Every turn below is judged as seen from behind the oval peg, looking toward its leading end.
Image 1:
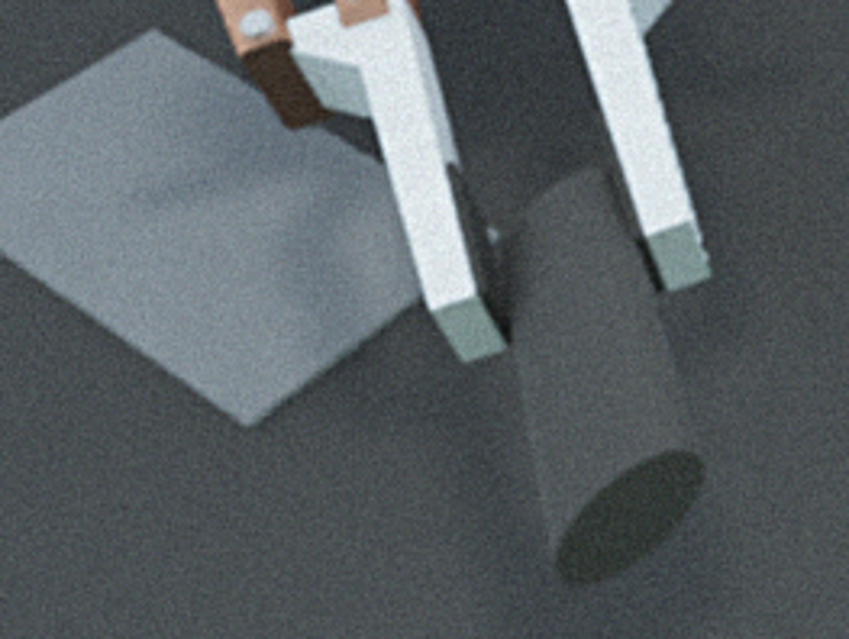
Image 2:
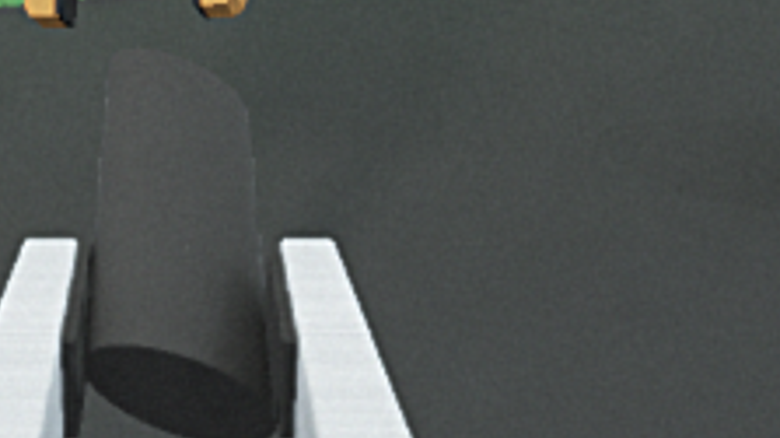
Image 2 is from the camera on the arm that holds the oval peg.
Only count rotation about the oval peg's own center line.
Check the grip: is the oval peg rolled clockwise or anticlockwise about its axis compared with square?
Clockwise

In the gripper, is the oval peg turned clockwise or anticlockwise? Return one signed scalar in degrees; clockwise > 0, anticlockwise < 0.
30
